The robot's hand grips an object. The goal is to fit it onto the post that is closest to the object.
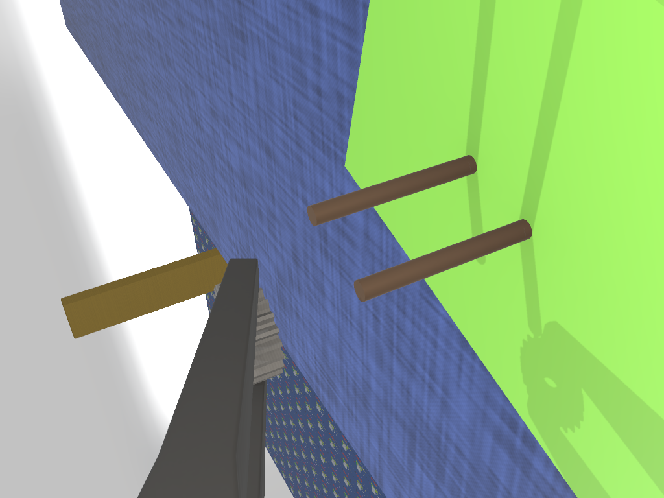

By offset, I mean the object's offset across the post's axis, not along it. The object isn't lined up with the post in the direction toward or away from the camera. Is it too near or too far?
Too near
